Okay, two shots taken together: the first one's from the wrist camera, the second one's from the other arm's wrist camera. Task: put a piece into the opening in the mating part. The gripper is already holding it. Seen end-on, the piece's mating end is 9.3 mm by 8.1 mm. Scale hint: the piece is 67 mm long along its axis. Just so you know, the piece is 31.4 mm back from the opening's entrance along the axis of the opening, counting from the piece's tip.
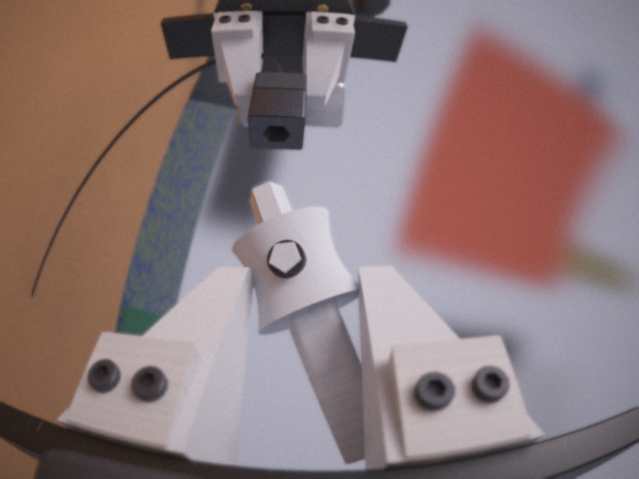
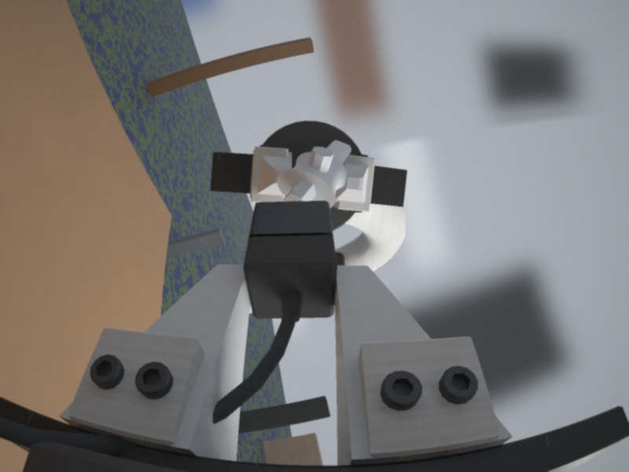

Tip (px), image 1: (265, 192)
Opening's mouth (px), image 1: (276, 134)
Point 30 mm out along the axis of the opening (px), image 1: (269, 211)
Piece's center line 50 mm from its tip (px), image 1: (339, 381)
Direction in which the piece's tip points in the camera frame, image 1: [-0.36, -0.84, 0.40]
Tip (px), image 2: (293, 204)
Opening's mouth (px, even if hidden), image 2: (292, 228)
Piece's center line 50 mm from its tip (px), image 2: (332, 158)
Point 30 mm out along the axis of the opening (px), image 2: (294, 175)
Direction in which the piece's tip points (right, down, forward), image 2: [-0.32, 0.53, -0.78]
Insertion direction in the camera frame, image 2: [0.04, 0.62, -0.78]
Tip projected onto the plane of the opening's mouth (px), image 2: (292, 263)
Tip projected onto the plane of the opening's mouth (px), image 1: (274, 107)

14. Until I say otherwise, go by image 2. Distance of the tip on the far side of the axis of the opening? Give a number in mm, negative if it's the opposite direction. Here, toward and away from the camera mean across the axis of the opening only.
12.9

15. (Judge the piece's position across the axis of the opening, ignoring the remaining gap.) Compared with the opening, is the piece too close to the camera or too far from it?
Too far

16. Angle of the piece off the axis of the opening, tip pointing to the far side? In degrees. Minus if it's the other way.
-3

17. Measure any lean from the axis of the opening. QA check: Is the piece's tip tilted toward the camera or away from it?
The tip is tilted 3° toward the camera.

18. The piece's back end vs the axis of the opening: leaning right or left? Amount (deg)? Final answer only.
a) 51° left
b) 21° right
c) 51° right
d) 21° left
b

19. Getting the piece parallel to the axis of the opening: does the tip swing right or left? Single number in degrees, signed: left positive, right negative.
-21

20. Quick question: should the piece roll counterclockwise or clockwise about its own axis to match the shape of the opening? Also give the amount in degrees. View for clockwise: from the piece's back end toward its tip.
Clockwise, 15°

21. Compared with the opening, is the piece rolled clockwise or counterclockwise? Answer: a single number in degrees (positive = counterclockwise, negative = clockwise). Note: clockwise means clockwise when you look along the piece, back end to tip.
15
